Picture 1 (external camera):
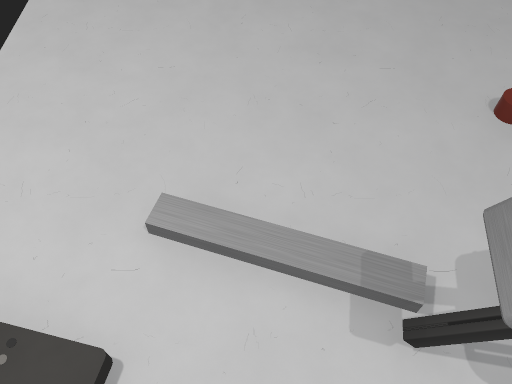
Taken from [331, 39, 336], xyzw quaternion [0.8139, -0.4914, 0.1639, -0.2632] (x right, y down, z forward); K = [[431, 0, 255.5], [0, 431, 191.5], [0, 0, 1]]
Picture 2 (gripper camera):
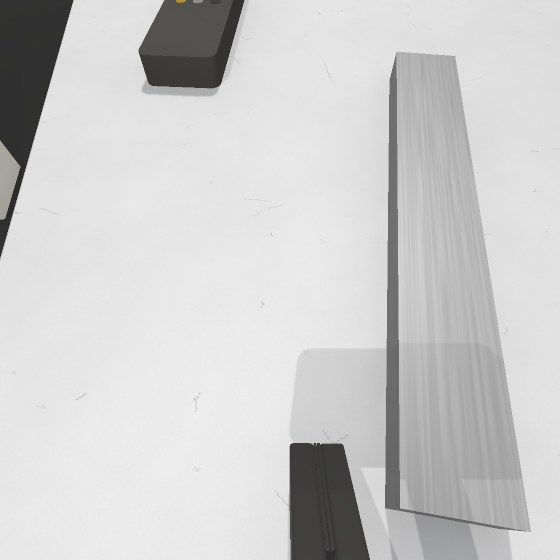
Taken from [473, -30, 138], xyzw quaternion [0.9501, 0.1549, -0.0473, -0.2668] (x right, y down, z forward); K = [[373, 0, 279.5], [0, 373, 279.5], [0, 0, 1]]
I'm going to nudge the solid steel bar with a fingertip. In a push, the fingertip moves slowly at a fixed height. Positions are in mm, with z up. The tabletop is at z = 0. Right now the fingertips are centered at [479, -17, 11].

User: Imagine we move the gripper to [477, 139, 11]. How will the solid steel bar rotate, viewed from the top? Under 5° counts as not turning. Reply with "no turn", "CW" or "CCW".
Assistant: no turn
